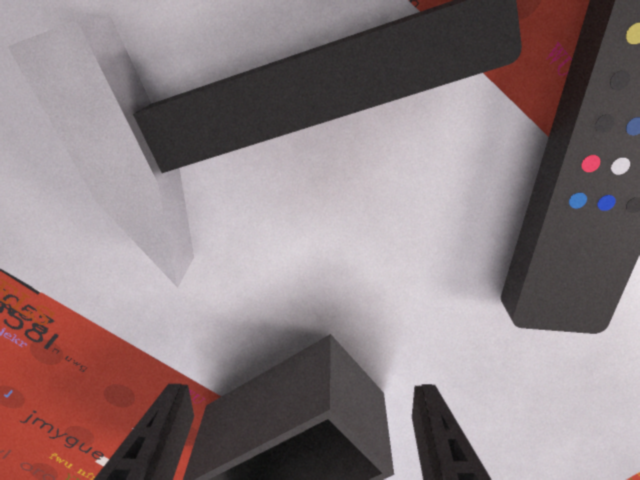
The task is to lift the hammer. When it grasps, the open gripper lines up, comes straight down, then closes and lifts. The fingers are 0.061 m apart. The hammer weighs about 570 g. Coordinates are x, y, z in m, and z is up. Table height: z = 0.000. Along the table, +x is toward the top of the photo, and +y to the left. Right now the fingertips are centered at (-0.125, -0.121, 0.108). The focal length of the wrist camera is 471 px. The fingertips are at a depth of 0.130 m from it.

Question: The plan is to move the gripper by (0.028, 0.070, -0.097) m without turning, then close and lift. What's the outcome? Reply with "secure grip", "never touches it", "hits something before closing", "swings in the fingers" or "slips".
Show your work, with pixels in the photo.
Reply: Open fingertips: (84, 181) and (223, 179)
Their height above the table: 0.012 m
Way in: clear.
The fingers overlap it by 0.016 m from their tips.
Width at the pads: 0.029 m
Once gripped, the pads press on it about 10° from head-on.
Weight: about 570 g
Center of mass: (134, 136), 0.020 m horizontally from the middle of where it's gripped
The pads can hold that.
Answer: secure grip

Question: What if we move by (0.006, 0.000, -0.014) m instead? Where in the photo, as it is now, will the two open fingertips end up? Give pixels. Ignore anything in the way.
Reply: (202, 348) and (407, 348)

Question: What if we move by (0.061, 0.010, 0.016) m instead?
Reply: (75, 224) and (397, 222)

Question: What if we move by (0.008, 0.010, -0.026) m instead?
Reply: (180, 317) and (371, 317)
